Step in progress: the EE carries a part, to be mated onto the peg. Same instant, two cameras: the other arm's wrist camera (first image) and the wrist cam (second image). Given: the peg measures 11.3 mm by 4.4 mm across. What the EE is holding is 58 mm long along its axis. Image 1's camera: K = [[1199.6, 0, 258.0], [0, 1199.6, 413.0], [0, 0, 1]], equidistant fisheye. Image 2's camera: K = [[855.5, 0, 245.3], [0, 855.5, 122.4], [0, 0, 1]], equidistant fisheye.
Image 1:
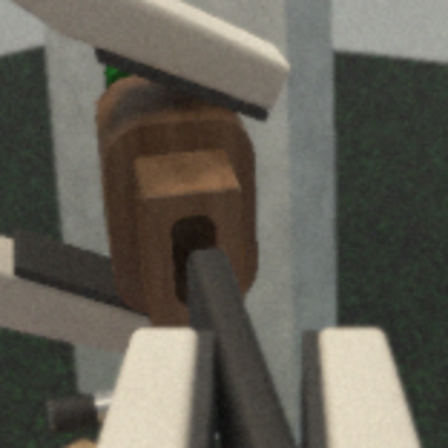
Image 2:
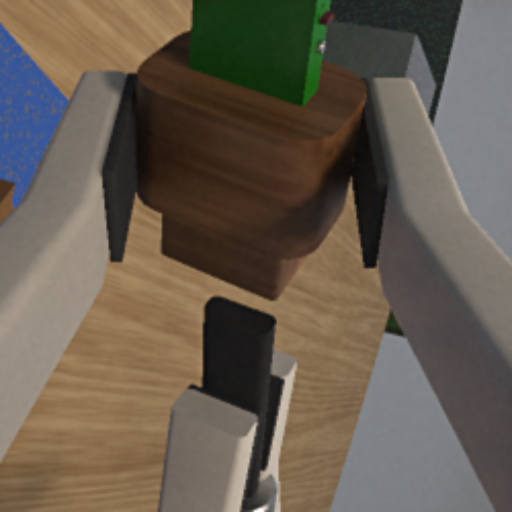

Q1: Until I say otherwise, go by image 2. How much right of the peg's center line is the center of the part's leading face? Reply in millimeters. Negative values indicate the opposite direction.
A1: -1.3
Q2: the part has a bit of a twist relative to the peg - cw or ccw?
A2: cw
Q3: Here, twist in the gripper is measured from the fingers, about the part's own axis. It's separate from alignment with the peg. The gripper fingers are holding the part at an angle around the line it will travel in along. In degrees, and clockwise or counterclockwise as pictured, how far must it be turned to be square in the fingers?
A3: 26 degrees, counterclockwise
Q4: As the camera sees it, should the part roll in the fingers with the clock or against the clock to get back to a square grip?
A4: against the clock
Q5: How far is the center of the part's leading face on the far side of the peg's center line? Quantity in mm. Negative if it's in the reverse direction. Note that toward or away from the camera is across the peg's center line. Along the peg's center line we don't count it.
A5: 0.7
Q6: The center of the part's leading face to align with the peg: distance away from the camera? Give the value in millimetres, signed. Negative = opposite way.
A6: -0.7
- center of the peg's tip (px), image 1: (208, 295)
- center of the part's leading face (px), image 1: (195, 261)
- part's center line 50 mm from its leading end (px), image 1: (152, 113)
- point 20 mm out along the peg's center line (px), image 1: (185, 222)
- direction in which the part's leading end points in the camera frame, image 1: [0.18, 0.57, -0.80]
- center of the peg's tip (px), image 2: (239, 314)
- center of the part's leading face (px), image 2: (234, 255)
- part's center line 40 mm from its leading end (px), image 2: (260, 6)
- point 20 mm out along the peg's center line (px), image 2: (245, 214)
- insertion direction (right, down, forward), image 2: [-0.05, 0.84, 0.55]
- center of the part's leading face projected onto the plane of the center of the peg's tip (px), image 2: (231, 310)
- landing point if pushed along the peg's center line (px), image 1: (209, 306)
